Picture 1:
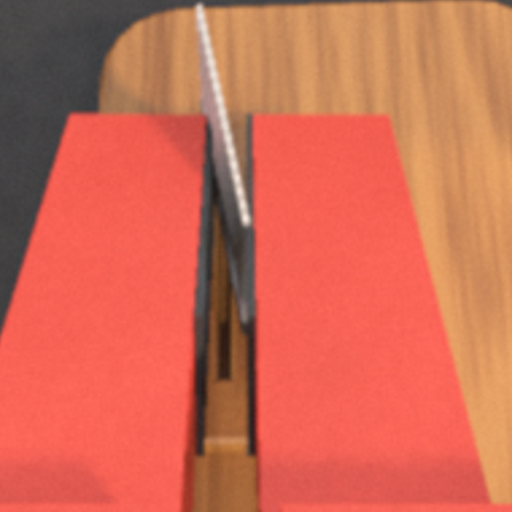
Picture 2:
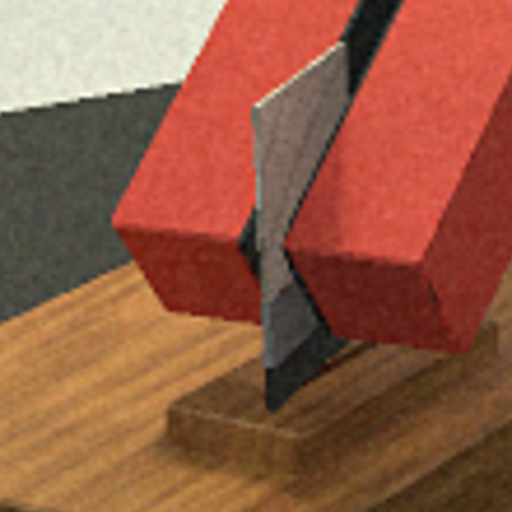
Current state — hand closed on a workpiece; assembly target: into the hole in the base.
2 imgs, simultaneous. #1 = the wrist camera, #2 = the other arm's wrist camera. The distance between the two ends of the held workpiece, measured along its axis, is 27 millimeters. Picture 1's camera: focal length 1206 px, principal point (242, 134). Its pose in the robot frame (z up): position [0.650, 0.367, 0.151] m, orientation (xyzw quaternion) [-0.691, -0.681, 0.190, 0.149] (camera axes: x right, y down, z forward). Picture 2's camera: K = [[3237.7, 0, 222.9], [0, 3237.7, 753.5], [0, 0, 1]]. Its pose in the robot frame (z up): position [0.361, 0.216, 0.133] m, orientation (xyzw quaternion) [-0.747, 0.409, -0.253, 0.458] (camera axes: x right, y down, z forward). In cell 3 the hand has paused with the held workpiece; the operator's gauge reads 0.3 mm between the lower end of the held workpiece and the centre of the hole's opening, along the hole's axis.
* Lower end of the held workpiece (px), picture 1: (225, 236)
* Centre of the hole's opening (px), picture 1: (224, 271)
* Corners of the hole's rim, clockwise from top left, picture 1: (218, 172), (232, 172), (231, 378), (216, 379)
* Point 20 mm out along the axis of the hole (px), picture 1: (208, 191)
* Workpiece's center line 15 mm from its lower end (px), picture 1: (223, 172)
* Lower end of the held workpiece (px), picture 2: (314, 369)
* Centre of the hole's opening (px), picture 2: (337, 360)
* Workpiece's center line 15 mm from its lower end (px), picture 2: (306, 208)
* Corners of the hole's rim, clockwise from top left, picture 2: (263, 396), (393, 323), (406, 326), (277, 399)
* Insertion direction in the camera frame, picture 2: [0.00, 0.89, 0.45]
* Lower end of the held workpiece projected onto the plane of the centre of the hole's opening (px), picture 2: (314, 372)
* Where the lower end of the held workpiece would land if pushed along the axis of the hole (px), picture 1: (225, 237)

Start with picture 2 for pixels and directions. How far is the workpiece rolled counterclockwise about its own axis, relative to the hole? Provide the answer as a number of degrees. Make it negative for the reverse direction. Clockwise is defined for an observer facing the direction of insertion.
+11

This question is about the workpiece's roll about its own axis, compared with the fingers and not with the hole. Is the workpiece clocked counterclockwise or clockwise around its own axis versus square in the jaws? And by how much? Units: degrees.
11° counterclockwise

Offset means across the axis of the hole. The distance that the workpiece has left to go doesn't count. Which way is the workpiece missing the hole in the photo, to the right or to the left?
It's missing it to the left.

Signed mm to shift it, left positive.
-2.0 mm

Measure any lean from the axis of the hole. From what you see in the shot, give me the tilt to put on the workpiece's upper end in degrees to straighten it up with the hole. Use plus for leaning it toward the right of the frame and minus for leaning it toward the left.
4°

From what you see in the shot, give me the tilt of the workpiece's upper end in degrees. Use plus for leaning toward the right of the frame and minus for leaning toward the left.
-4°

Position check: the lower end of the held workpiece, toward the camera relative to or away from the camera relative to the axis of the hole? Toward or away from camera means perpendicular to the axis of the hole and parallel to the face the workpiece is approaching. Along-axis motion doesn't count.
Toward

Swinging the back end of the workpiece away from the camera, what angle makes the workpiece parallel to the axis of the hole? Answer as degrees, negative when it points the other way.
-1

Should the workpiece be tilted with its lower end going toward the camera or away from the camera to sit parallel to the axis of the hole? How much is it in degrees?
1° away
